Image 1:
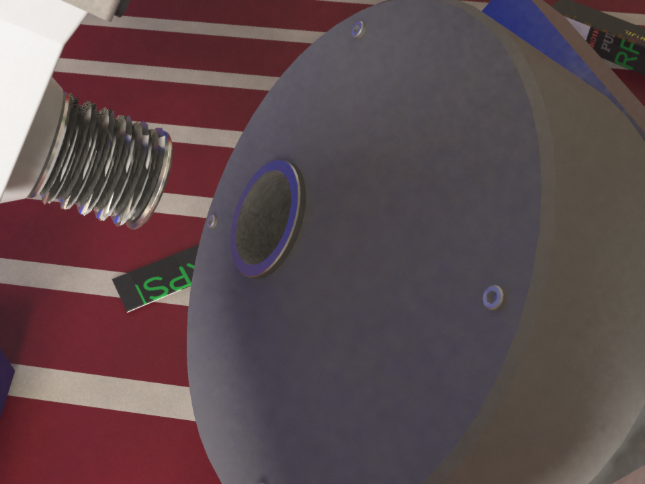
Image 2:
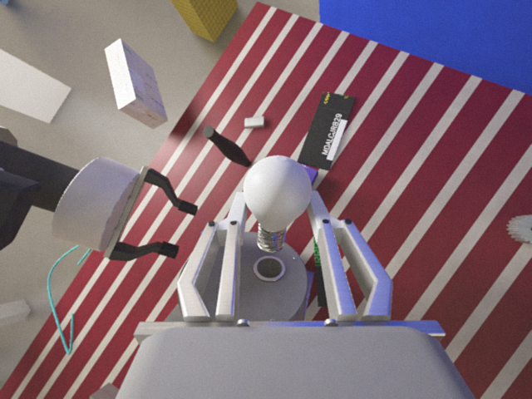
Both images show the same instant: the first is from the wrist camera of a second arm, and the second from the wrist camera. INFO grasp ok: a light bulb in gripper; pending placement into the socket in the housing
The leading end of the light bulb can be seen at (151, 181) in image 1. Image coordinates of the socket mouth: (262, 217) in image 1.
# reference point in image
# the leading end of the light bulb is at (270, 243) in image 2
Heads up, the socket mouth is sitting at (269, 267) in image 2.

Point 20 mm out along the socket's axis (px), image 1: (196, 195)
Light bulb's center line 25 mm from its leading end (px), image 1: (46, 144)
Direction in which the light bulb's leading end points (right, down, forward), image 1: [0.81, 0.28, 0.52]
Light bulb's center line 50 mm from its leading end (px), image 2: (276, 198)
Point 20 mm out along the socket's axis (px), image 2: (270, 253)
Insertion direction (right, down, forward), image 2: [-0.02, 0.87, 0.49]
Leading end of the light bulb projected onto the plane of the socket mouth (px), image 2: (269, 267)
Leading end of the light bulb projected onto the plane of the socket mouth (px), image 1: (262, 217)
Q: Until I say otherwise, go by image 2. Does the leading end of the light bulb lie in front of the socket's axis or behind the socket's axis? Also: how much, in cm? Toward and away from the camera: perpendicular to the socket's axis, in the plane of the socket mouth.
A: 0.00 cm
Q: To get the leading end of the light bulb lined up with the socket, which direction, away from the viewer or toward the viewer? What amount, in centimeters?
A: 0.00 cm
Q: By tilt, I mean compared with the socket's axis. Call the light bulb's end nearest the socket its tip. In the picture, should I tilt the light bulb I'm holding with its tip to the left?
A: No
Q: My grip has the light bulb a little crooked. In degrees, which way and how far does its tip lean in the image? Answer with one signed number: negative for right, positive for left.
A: 3.5°
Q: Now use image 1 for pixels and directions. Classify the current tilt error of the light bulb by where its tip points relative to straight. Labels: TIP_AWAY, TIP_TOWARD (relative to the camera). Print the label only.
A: TIP_TOWARD
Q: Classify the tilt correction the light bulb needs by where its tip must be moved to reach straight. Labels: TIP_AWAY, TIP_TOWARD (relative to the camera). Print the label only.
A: TIP_AWAY
